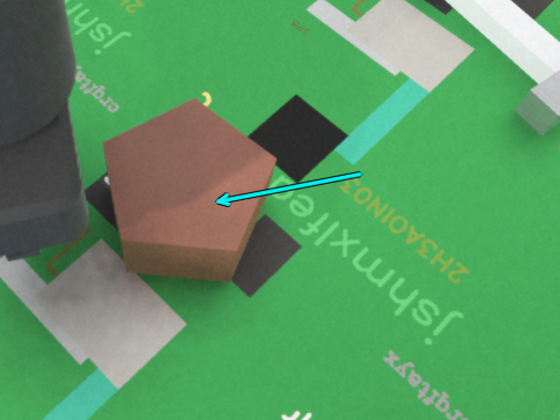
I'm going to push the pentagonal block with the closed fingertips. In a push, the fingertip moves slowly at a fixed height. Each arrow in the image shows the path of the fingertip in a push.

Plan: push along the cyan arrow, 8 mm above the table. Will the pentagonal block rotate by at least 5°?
No.
